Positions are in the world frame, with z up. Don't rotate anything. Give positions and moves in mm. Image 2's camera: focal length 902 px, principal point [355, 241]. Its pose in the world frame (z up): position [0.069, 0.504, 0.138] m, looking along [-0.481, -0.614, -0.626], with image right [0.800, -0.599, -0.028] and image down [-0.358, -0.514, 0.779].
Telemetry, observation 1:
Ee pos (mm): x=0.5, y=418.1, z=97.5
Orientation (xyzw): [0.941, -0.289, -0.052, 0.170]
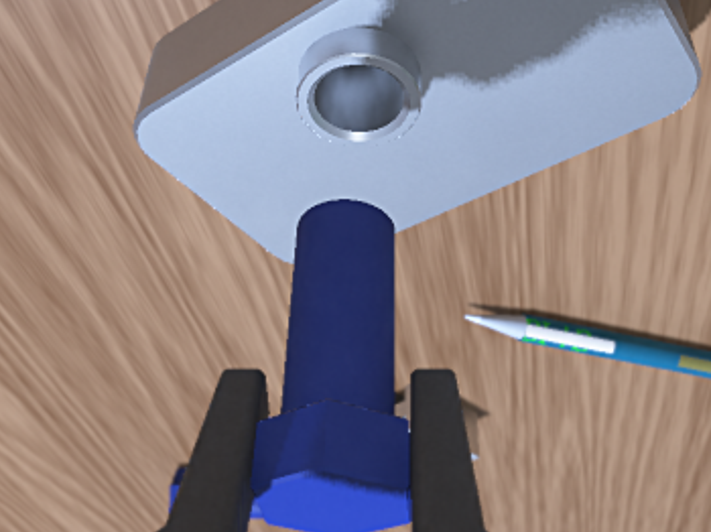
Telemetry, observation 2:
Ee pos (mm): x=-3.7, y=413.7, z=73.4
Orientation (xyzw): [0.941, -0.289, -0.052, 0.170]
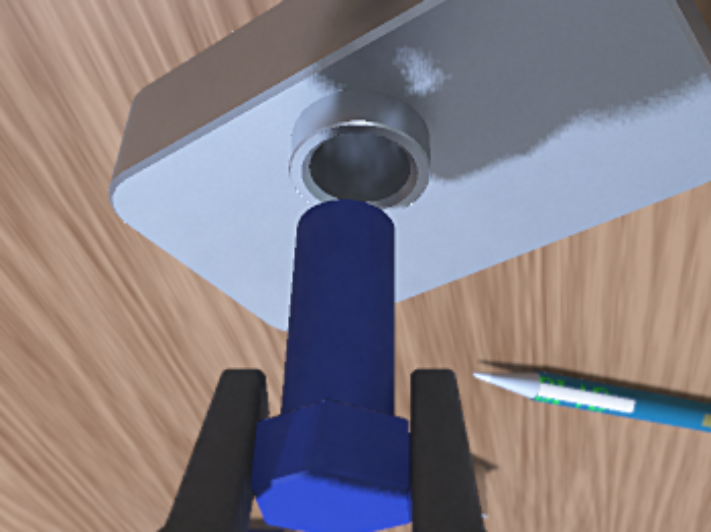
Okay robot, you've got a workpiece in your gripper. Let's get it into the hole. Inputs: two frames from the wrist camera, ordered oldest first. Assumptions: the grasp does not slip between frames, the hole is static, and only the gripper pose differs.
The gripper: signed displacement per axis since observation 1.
x=-4.2, y=-4.4, z=-24.1
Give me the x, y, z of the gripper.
x=-3.7, y=413.7, z=73.4
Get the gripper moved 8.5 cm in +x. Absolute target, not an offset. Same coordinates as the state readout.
x=81.3, y=413.7, z=73.4
